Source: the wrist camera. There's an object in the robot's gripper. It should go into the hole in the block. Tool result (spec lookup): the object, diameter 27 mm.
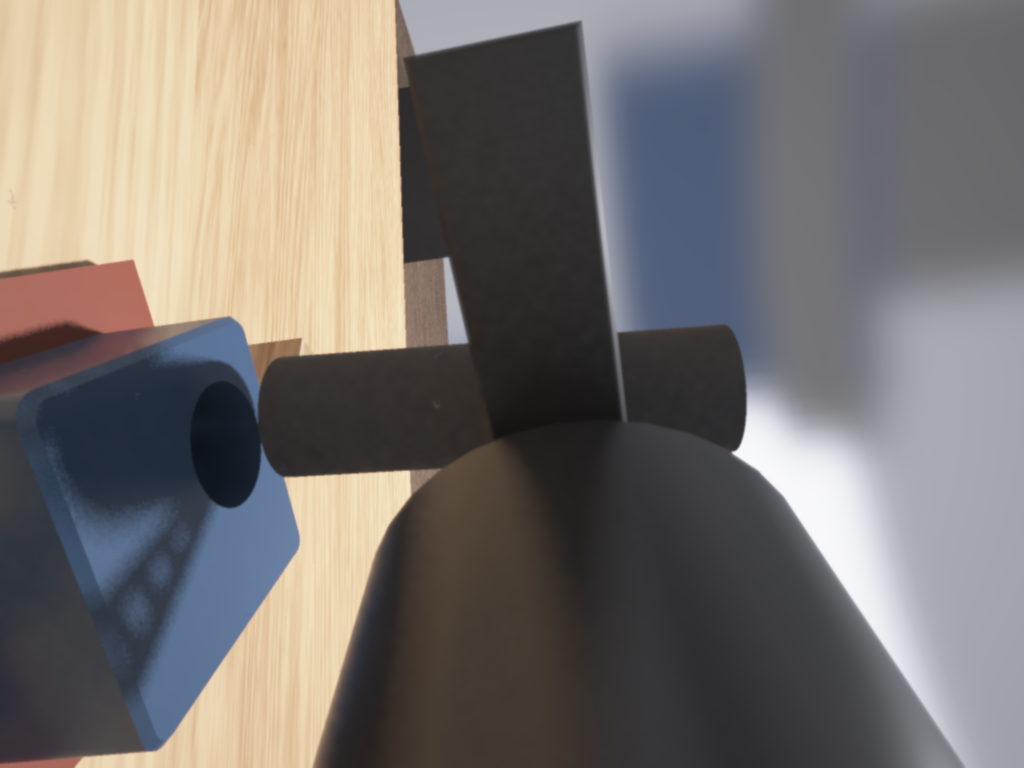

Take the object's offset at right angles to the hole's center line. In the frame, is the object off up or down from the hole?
up
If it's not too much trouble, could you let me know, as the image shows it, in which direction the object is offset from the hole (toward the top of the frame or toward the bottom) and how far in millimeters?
Toward the top of the frame, 4.4 mm
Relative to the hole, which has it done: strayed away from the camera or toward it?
away
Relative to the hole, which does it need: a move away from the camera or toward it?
toward
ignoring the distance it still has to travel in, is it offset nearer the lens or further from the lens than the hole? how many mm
further from the lens, 3.6 mm
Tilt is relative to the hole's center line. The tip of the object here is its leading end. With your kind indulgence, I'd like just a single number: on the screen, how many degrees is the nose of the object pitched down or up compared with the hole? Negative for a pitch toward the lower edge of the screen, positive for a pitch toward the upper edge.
+3°
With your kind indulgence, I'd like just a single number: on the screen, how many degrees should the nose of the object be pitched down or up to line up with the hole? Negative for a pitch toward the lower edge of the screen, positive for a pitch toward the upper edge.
-3°
